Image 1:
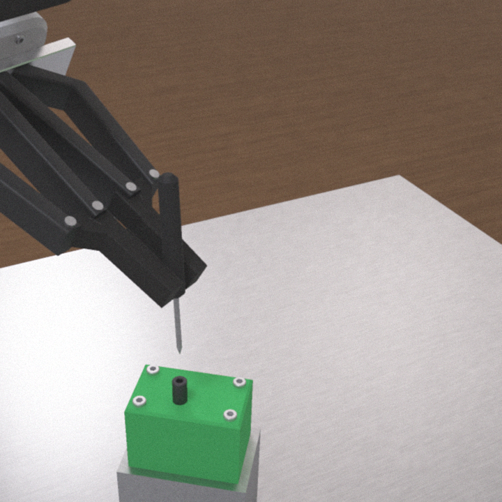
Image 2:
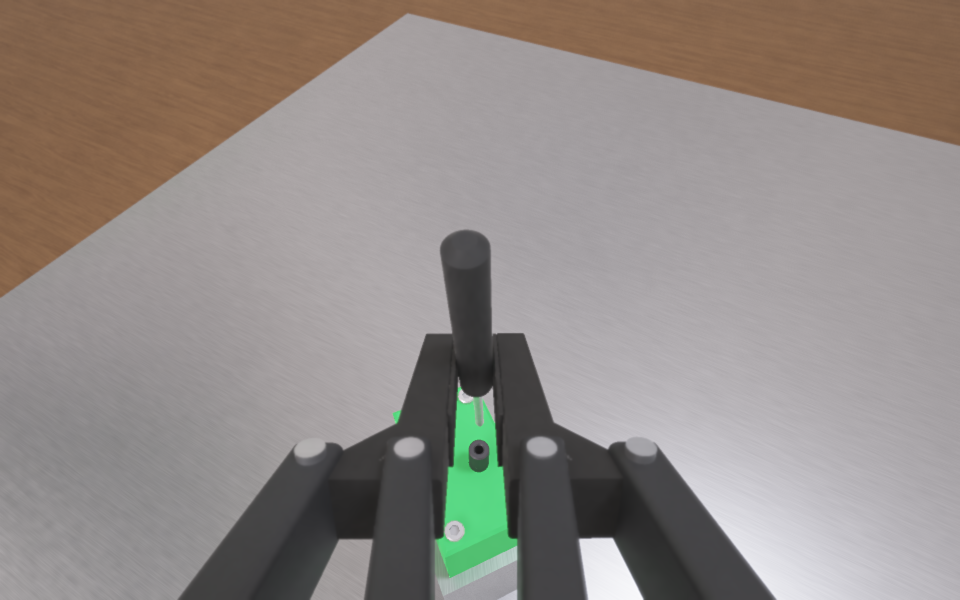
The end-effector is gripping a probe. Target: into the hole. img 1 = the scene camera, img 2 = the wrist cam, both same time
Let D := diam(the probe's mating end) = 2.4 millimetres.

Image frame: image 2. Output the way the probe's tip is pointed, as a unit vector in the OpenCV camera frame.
[0.04, 0.55, 0.84]
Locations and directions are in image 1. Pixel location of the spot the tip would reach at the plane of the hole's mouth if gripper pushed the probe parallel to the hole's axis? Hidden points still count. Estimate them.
(180, 381)
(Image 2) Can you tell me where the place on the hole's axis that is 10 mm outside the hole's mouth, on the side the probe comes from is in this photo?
(479, 436)
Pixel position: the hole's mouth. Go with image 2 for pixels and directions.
(478, 449)
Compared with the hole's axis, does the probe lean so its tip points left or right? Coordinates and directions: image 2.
right
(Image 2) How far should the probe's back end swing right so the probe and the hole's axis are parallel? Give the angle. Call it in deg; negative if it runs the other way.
2
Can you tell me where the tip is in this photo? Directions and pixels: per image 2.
(480, 426)
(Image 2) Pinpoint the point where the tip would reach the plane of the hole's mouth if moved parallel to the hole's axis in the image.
(479, 446)
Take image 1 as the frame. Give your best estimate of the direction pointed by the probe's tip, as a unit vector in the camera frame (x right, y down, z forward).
[0.01, 0.88, 0.48]
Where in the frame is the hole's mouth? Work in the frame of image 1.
(179, 380)
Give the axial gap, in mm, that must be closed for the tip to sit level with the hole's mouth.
15.7 mm
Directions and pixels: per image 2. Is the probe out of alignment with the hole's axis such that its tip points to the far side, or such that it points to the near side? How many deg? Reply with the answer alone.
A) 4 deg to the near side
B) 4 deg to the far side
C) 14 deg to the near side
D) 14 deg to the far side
B
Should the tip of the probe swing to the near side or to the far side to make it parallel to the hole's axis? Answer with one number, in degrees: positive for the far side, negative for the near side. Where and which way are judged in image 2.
-4
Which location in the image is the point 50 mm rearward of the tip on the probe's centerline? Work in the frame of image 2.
(473, 344)
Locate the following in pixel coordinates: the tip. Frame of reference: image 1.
(179, 354)
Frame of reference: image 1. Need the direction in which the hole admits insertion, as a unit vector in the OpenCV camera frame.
[-0.03, 0.84, 0.54]
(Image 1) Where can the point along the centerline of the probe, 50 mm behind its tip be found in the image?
(172, 252)
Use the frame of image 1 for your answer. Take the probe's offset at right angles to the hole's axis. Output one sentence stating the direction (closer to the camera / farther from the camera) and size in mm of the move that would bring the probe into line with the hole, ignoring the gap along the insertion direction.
Move it 0.7 mm farther from the camera.
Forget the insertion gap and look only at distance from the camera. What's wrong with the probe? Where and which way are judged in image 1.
Too close to the camera.
